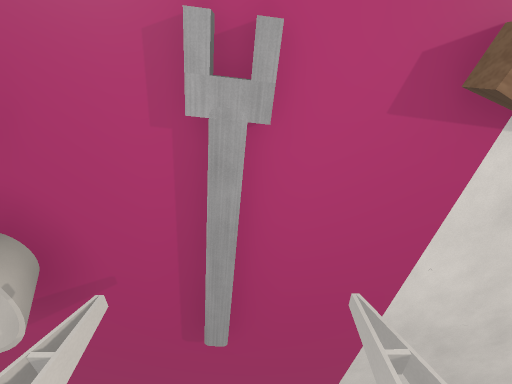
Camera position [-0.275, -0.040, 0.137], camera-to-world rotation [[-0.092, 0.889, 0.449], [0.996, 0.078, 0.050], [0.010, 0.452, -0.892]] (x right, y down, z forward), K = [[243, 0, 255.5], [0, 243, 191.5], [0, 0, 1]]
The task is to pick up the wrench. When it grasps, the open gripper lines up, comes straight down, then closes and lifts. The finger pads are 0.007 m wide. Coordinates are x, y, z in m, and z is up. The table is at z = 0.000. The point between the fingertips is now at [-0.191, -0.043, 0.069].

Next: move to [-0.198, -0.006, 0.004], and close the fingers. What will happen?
A finger hits the wrench on the way in.

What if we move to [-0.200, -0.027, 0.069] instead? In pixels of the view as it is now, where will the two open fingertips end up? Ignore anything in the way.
[142, 287] and [394, 285]
